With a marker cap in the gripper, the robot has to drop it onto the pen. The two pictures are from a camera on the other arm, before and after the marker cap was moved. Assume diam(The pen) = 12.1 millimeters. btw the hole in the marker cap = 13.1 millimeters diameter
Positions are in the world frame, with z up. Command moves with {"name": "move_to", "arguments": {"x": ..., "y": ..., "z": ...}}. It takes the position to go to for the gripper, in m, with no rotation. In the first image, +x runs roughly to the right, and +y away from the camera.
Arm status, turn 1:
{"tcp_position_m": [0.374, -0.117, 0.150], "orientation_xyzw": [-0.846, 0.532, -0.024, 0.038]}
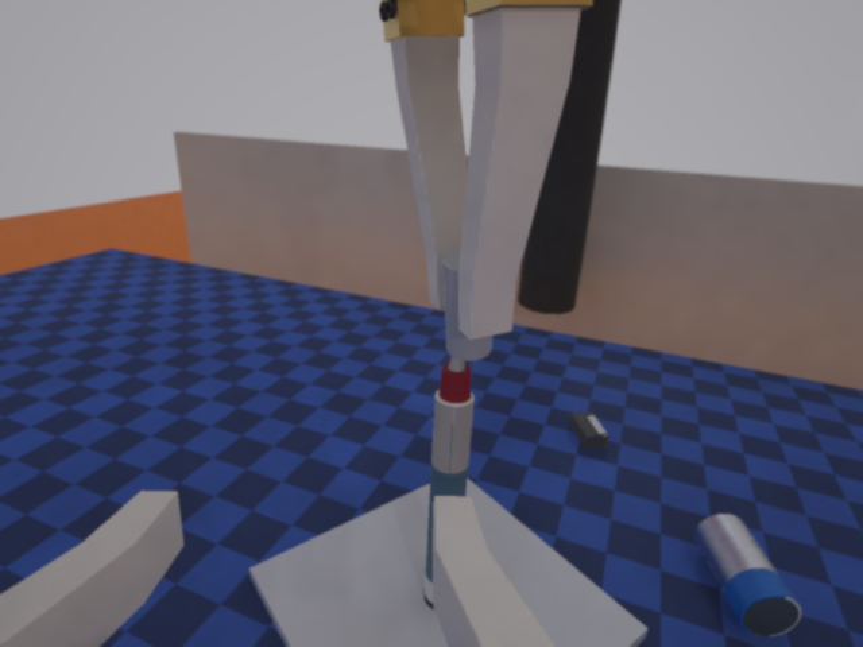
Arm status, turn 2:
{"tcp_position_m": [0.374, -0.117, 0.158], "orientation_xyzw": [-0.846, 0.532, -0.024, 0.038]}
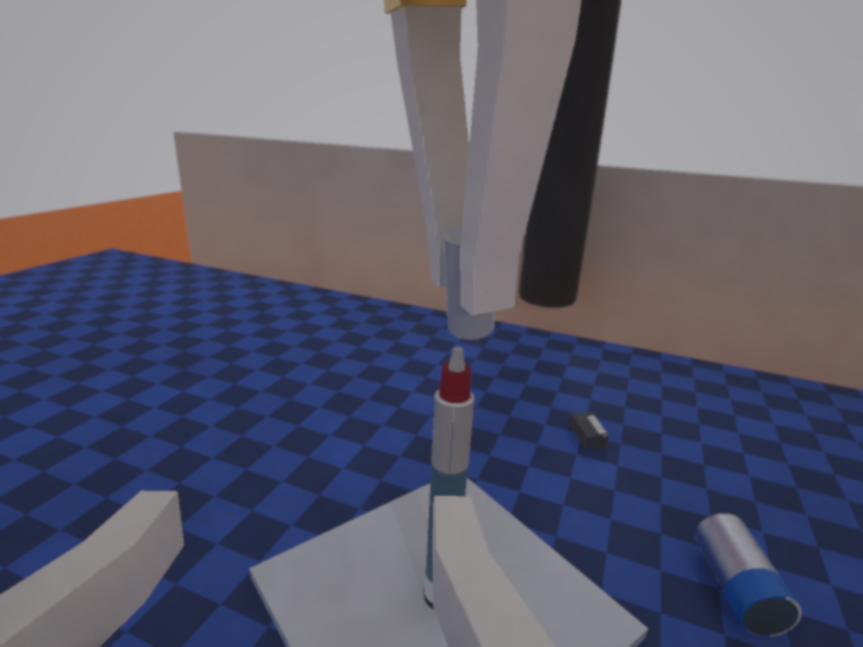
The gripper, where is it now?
[0.374, -0.117, 0.158]
